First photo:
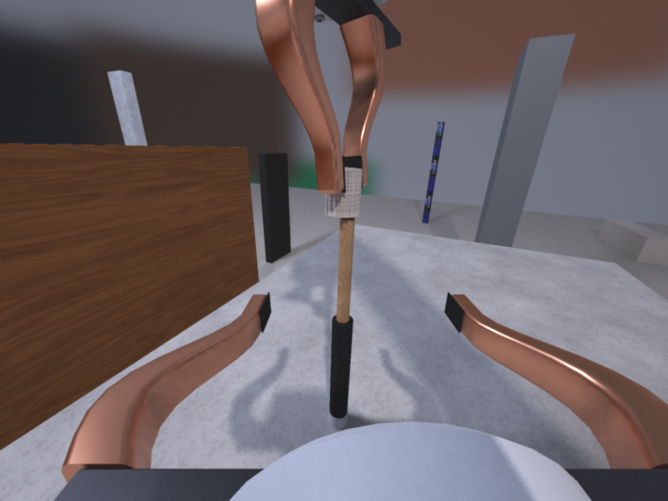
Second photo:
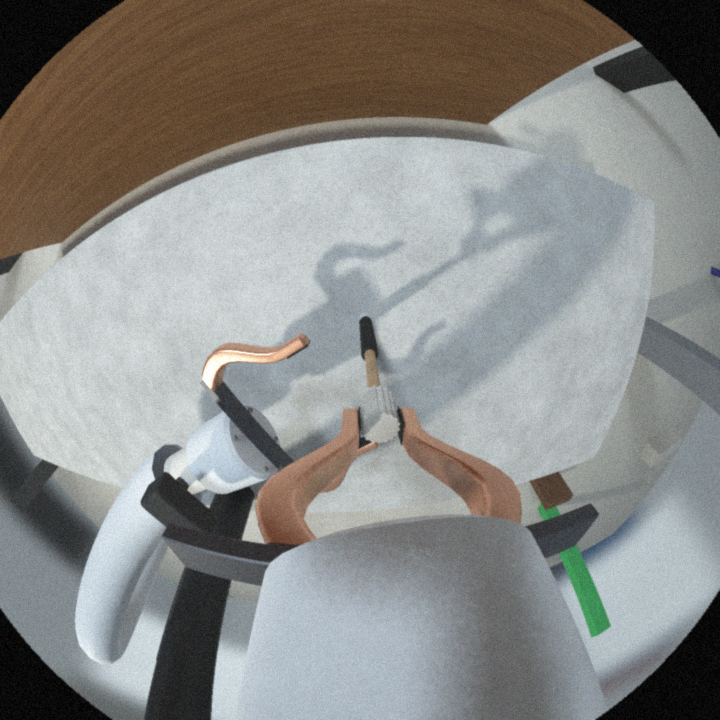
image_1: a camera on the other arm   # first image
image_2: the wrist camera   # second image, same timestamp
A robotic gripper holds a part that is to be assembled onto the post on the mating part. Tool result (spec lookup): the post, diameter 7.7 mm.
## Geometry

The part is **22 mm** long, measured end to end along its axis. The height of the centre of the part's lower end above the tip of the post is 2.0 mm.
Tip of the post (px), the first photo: [347, 218]
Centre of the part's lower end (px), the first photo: [342, 213]
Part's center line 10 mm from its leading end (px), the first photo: [342, 194]
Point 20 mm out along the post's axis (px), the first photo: [349, 178]
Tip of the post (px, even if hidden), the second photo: [376, 403]
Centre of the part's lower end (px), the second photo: [376, 400]
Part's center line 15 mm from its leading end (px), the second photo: [378, 418]
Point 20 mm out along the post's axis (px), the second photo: [379, 428]
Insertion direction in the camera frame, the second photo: [0.00, -0.44, 0.90]
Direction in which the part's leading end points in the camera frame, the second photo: [0.00, -0.44, 0.90]
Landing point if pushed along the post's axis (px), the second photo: [376, 398]
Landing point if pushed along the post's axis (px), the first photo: [341, 217]
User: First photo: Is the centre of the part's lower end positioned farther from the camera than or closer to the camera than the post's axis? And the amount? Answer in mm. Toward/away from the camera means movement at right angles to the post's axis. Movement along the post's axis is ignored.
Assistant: 1.5 mm farther
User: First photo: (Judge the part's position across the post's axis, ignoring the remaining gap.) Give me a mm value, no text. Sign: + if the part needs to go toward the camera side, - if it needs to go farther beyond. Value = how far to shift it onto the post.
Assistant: 1.5
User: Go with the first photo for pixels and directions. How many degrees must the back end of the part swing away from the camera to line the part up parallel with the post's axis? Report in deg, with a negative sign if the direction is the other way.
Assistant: 0
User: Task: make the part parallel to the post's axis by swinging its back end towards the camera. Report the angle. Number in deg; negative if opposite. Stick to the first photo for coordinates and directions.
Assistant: 0
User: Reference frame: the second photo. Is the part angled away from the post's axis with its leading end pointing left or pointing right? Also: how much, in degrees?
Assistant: 0°
